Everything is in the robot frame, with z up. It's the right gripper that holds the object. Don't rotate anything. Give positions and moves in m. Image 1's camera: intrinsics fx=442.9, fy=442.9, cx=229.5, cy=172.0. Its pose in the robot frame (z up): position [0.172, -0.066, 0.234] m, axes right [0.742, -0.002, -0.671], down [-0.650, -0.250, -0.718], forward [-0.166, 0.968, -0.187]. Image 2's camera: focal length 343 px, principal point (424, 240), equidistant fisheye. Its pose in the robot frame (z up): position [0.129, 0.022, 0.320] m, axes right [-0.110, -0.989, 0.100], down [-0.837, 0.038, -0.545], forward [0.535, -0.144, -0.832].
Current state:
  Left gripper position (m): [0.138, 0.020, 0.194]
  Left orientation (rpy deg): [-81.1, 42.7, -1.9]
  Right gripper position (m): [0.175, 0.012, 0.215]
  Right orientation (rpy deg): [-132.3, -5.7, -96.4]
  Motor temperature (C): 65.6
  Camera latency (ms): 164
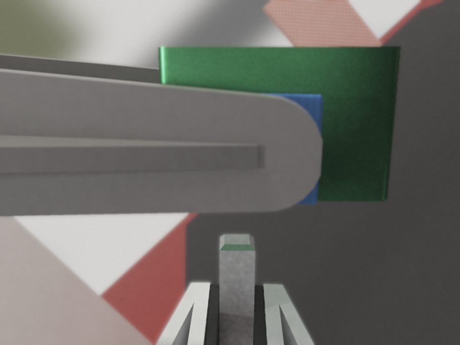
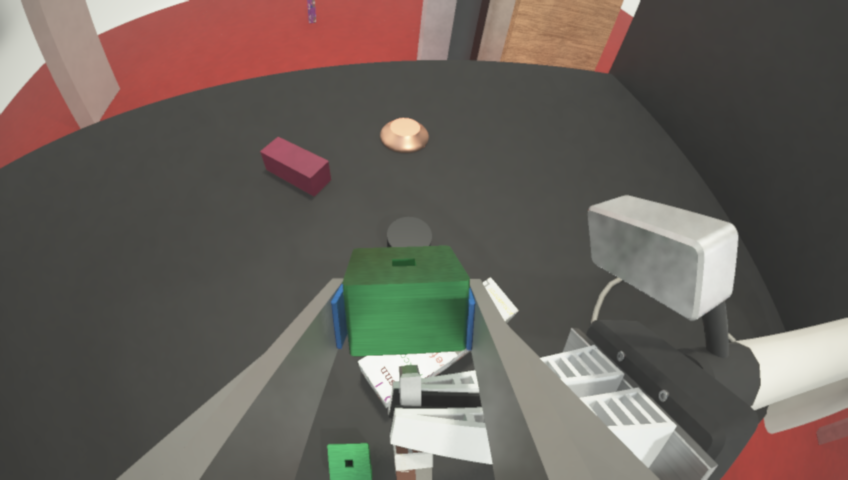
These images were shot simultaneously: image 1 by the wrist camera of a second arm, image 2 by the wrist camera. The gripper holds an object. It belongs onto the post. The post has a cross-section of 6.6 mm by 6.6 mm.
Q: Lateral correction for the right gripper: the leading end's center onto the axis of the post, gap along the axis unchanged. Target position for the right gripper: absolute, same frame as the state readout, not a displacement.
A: [0.171, 0.012, 0.219]
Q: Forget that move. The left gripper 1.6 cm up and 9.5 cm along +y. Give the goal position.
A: [0.138, 0.115, 0.210]
